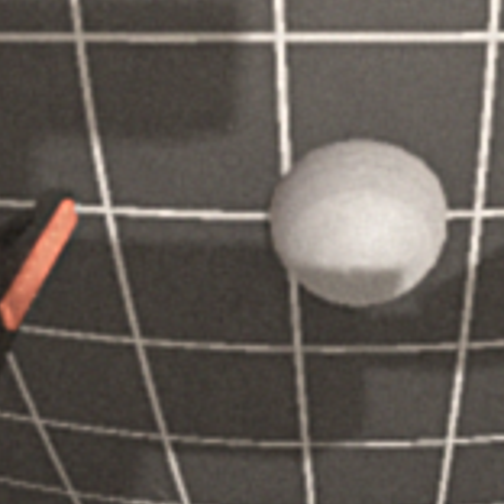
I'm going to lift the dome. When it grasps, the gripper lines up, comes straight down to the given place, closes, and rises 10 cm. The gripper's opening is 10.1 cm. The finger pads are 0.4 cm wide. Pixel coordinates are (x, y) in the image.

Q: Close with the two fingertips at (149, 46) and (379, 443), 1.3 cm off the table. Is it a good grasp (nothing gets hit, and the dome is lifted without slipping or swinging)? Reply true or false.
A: false
